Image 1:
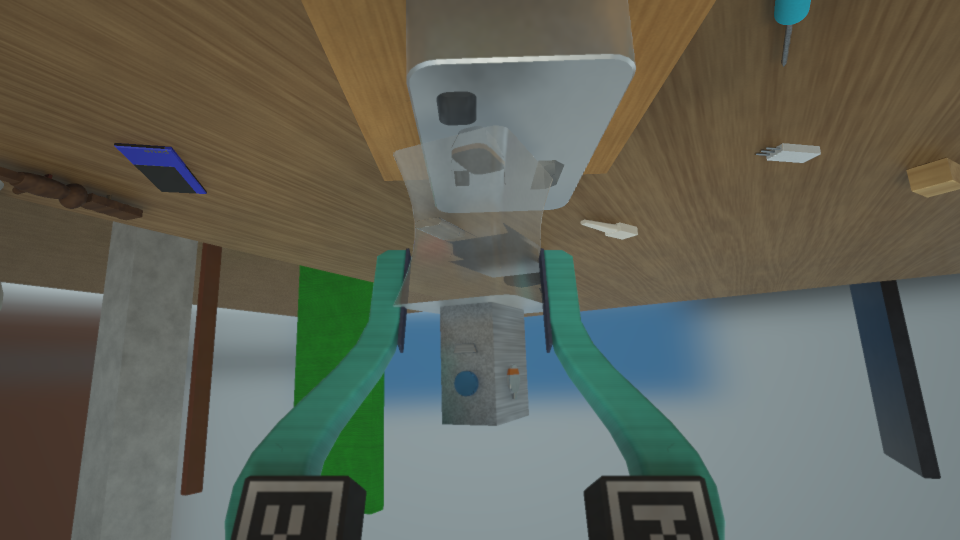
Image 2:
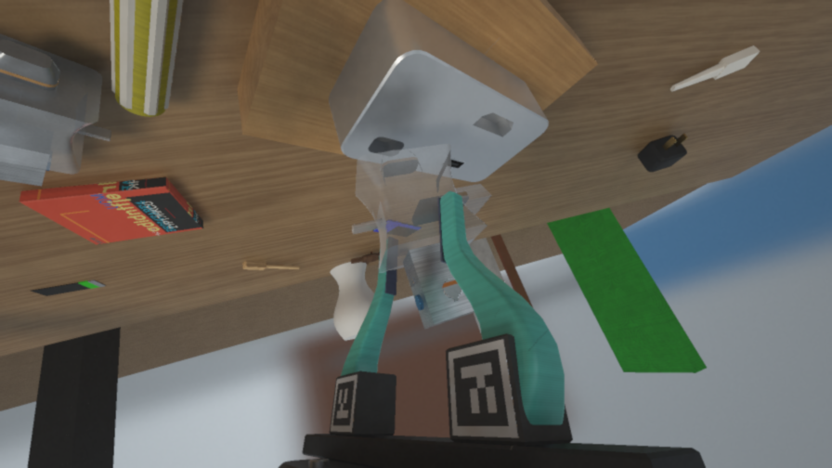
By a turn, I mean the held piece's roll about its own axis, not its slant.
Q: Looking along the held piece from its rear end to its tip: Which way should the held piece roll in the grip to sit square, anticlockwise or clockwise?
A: clockwise
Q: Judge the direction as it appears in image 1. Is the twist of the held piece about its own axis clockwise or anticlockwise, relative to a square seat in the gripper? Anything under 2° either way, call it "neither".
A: anticlockwise
